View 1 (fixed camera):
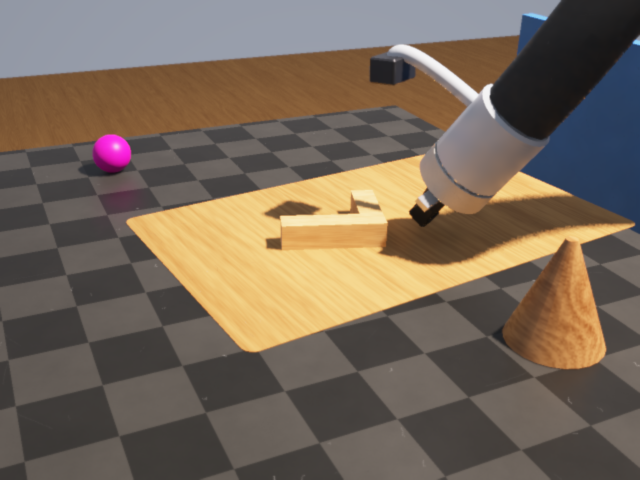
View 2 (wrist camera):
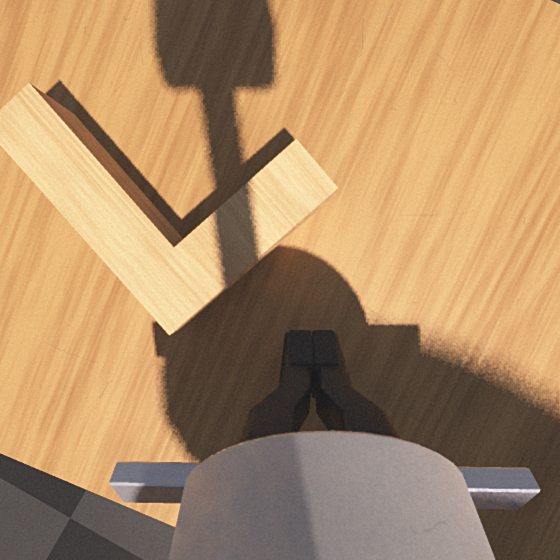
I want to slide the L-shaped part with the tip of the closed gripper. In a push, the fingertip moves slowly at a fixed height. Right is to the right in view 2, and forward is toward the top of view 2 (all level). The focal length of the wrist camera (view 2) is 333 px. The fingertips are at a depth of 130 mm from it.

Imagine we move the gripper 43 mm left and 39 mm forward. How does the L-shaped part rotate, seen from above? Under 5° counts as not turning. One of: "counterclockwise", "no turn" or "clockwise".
no turn

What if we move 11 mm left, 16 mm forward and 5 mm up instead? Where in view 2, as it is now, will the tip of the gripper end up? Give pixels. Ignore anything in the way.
(282, 310)
